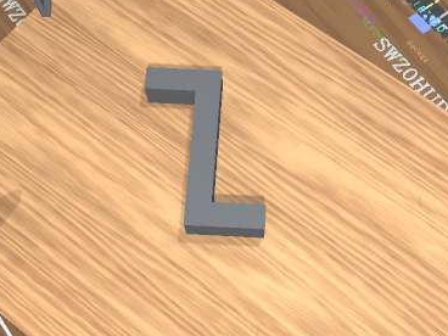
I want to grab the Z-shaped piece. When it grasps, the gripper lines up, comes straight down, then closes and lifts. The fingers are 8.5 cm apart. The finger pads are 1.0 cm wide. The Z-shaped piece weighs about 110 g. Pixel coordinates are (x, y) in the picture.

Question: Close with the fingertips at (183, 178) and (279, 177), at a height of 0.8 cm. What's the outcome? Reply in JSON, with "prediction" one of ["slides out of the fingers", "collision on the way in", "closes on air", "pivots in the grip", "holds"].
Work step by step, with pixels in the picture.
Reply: Way in: clear.
The fingers overlap it by 1.5 cm from their tips.
Width at the pads: 2.2 cm
Once gripped, the pads press on it about 5° from head-on.
Weight: about 110 g
Center of mass: (204, 150), 2.5 cm horizontally from the middle of where it's gripped
The pads can hold that.
Answer: {"prediction": "holds"}
